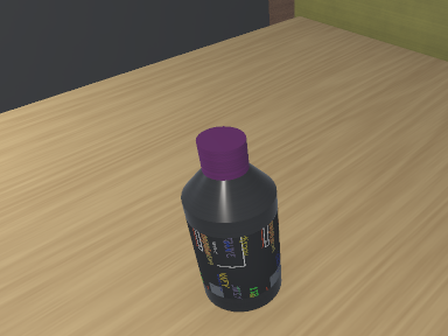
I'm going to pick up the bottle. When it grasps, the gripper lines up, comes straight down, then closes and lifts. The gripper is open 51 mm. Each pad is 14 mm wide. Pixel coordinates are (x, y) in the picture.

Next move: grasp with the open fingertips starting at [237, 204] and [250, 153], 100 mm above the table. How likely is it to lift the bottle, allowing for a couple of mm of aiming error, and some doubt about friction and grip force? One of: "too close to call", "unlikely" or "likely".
too close to call
